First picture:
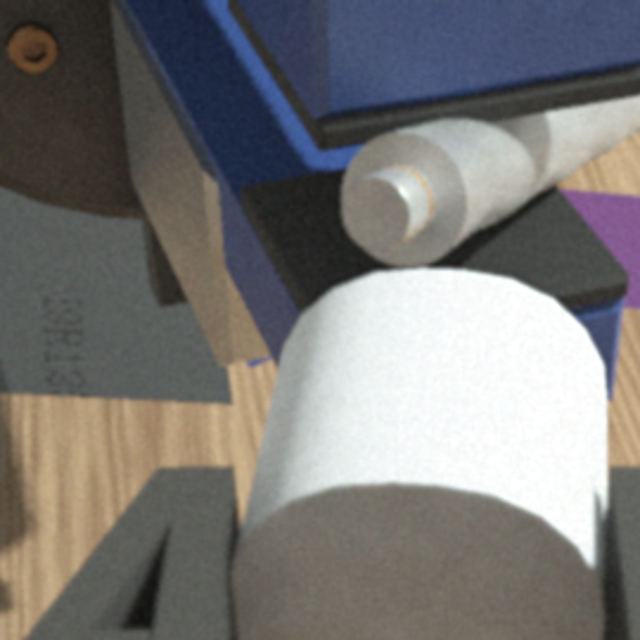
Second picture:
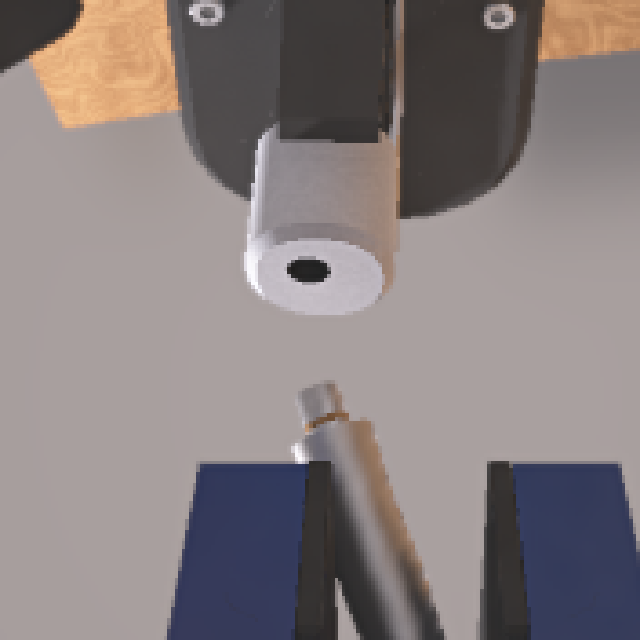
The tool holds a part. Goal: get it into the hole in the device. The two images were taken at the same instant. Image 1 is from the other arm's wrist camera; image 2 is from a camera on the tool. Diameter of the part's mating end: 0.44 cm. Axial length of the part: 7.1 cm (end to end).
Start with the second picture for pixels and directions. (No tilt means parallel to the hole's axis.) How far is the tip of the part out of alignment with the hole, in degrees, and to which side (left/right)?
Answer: 22 degrees, left

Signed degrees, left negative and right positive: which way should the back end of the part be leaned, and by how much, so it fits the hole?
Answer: -22°

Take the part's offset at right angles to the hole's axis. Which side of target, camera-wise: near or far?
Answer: Near.

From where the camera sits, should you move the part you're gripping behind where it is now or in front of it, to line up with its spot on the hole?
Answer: Behind

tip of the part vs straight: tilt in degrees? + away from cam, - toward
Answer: -14°

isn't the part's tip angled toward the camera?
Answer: yes

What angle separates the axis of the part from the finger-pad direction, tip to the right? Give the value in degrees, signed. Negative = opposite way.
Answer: -20
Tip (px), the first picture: (376, 214)
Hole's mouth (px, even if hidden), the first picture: (414, 370)
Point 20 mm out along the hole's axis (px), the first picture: (444, 157)
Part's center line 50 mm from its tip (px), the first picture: (587, 109)
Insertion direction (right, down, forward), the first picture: [-0.08, 0.71, -0.70]
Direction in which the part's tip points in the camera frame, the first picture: [-0.33, 0.38, -0.87]
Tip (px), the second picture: (316, 390)
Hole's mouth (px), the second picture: (308, 270)
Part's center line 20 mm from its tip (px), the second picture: (385, 589)
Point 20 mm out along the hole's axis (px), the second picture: (297, 440)
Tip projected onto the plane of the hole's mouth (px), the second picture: (324, 250)
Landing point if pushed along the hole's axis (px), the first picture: (342, 394)
